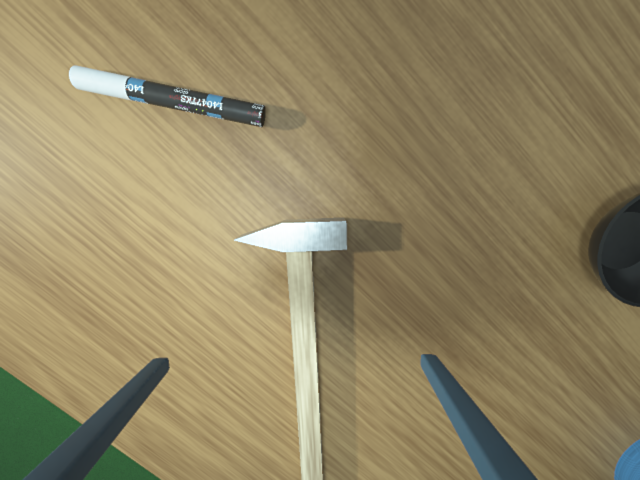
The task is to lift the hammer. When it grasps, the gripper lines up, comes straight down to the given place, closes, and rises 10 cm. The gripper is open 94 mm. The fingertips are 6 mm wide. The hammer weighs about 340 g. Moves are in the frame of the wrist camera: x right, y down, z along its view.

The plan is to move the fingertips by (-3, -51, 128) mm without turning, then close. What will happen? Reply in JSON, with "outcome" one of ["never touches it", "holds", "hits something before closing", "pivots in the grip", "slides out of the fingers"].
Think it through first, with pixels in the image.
Open fingertips: (248, 233) and (362, 232)
Their height above the table: 11 mm
Way in: a finger hits the hammer at (244, 236).
Answer: {"outcome": "hits something before closing"}

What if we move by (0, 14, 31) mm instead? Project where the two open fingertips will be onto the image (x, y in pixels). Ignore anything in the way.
(203, 363) and (397, 360)

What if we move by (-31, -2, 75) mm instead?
(183, 308) and (330, 306)

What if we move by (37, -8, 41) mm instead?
(283, 312) and (464, 310)

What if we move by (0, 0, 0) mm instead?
(168, 363) and (420, 360)

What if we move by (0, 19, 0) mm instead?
(169, 414) and (420, 411)

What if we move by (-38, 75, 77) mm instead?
(174, 426) and (320, 424)
